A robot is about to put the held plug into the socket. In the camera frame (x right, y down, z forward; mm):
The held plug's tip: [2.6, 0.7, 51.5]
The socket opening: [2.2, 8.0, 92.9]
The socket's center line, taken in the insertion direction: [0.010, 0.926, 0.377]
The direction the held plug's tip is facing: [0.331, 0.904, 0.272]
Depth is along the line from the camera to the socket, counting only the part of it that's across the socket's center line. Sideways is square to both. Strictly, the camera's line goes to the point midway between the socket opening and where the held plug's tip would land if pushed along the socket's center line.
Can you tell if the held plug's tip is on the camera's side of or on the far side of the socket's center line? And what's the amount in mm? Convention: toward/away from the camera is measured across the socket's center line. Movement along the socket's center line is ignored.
36 mm to the camera's side

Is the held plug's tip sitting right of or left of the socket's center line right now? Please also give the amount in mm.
2 mm right

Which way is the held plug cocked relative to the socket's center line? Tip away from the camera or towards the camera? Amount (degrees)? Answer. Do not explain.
5° towards

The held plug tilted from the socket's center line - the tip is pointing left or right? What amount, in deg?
19° right
